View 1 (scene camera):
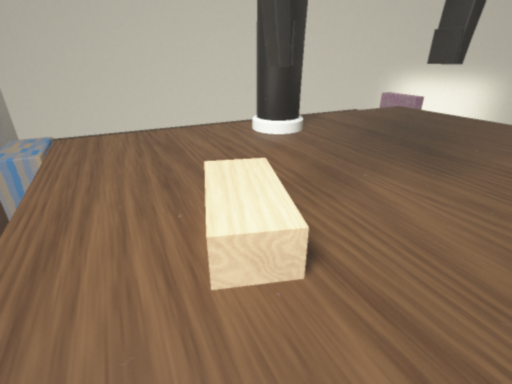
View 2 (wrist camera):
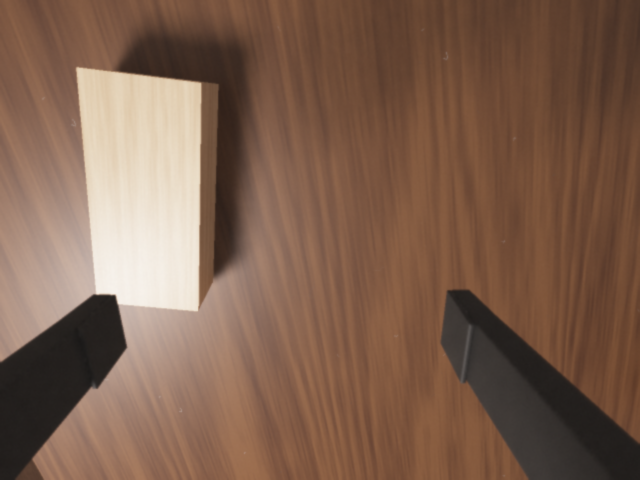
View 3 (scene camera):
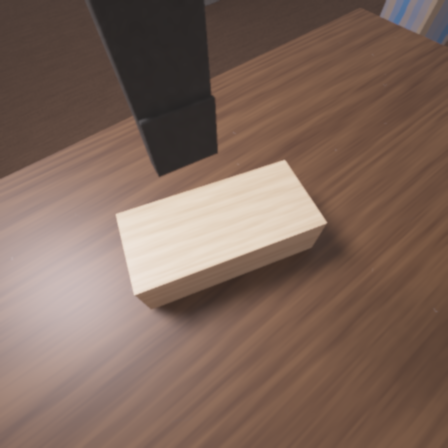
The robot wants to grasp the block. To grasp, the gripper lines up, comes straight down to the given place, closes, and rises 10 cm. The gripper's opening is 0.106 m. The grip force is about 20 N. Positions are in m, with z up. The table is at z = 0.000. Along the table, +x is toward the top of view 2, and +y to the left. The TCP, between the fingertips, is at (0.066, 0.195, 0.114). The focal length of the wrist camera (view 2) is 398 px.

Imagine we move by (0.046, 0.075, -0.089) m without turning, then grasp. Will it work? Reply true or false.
true

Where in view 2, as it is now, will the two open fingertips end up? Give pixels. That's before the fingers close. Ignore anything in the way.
(32, 144) and (247, 143)

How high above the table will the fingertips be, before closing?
0.024 m
